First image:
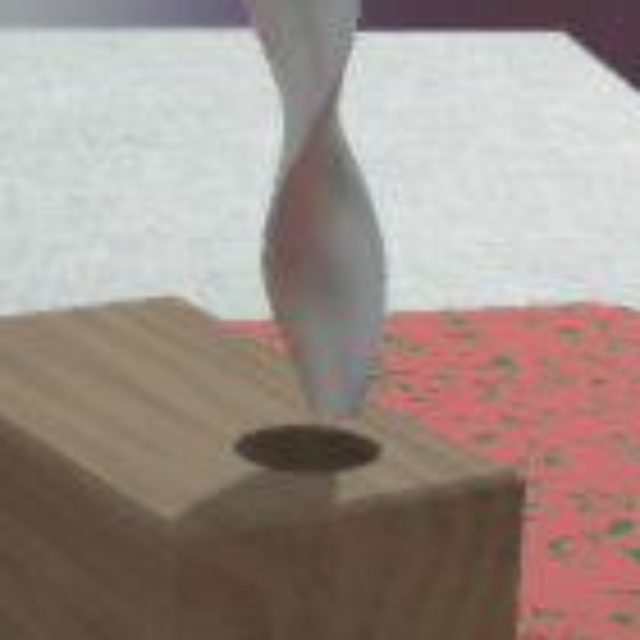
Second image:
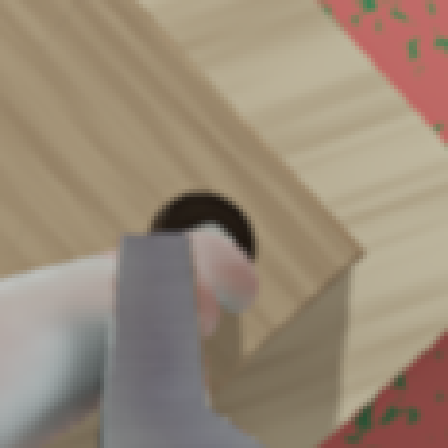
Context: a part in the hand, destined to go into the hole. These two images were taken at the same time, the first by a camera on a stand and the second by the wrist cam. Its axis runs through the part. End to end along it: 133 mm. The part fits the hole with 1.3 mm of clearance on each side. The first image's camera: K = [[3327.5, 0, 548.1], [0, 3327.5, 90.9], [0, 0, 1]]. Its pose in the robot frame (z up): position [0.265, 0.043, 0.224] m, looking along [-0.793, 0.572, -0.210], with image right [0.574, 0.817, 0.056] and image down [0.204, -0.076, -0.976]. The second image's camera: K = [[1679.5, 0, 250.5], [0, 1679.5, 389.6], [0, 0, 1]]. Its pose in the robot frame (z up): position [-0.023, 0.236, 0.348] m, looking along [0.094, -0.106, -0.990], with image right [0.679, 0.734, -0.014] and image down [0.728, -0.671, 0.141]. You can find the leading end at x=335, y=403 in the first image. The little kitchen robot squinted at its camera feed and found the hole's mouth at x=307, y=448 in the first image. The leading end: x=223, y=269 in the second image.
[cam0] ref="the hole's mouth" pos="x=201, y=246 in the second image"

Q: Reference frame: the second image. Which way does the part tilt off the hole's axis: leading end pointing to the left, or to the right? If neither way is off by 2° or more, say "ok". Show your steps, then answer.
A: Leading end at x=223, y=269
50 mm back along its center line: x=150, y=302
If it were straight, that would be at x=209, y=302
The difference has a component of 58.9 px to the left
At about 9.32 px/mm, that's 58.9 / 9.32 = 6.3 mm
Its back end leans asin(6.3 / 50) = 7° that way, so its leading end points to the right
=> Right
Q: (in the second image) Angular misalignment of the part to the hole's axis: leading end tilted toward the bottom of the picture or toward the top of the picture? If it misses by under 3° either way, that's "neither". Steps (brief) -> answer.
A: Leading end at x=223, y=269
50 mm back along its center line: x=150, y=302
If it were straight, that would be at x=209, y=302
The difference has a component of 0.9 px toward the bottom of the picture
At about 9.3 px/mm, that's 0.9 / 9.3 = 0.1 mm
Its back end leans asin(0.1 / 50) = 0° that way
=> neither
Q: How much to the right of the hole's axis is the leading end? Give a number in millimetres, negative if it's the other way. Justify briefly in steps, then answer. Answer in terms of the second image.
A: Leading end at x=223, y=269, hole at x=201, y=246
Gap along the axis ≈ 6.2 mm
Pushed straight in, it lands at x=224, y=266
Its miss has a component of 23.5 px to the right
Scale that way ≈ 7.14 px/mm
Offset = 23.5 / 7.14 = 3.3 mm
=> 3.3
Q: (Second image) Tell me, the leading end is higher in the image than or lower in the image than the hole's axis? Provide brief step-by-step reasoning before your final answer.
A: Leading end at x=223, y=269, hole at x=201, y=246
Gap along the axis ≈ 6.2 mm
Pushed straight in, it lands at x=224, y=266
Its miss has a component of 19.6 px toward the bottom of the picture
Scale that way ≈ 7.15 px/mm
Offset = 19.6 / 7.15 = 2.7 mm
=> Lower
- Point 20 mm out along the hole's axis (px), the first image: x=315, y=265
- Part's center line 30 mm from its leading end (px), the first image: x=311, y=121
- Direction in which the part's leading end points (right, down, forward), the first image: [0.07, 0.98, 0.20]
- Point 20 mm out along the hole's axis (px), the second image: x=194, y=255
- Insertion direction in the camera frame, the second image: [0.01, -0.14, 0.99]
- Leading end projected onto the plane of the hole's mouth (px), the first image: x=333, y=459
